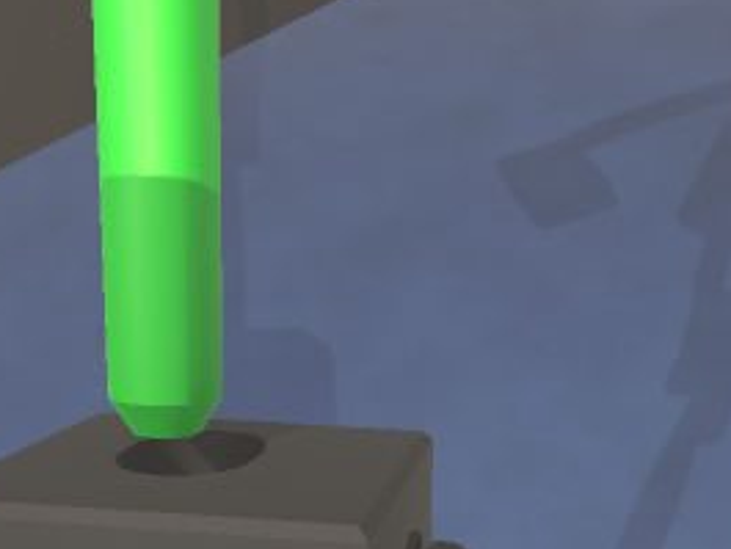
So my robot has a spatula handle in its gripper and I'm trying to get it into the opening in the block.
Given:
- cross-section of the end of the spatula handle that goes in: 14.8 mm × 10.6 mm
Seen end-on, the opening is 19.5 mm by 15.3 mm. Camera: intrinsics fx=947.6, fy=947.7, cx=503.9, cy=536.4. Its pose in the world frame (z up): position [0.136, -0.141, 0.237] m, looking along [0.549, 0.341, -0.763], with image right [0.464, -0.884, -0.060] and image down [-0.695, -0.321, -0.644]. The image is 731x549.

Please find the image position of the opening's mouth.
(194,451)
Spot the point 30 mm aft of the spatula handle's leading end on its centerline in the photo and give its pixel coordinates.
(161,152)
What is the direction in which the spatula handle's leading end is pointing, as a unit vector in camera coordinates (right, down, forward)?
[-0.07, 0.96, 0.26]
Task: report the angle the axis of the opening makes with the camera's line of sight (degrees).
75°
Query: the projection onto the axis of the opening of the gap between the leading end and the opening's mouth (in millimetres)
2.1 mm
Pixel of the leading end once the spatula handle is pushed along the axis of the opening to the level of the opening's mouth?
(169,449)
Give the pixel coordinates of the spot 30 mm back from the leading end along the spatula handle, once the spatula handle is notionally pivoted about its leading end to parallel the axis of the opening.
(144,149)
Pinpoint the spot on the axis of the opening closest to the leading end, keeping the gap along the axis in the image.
(192,433)
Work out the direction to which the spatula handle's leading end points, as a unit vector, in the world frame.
[-0.56, -0.16, -0.81]
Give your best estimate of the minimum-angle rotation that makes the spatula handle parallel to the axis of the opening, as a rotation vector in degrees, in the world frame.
[1, -6, 0]
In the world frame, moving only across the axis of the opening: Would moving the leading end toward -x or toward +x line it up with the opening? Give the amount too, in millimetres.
+x, 1.0 mm
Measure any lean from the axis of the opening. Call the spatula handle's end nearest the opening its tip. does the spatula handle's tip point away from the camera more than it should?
no
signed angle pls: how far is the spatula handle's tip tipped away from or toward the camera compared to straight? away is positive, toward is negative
-5°
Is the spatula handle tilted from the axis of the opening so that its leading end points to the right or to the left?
left
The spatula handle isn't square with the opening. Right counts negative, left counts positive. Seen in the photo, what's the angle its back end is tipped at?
-3°
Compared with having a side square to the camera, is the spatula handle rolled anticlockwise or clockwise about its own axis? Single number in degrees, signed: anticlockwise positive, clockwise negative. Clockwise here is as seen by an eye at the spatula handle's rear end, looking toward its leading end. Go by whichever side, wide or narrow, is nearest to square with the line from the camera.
-22
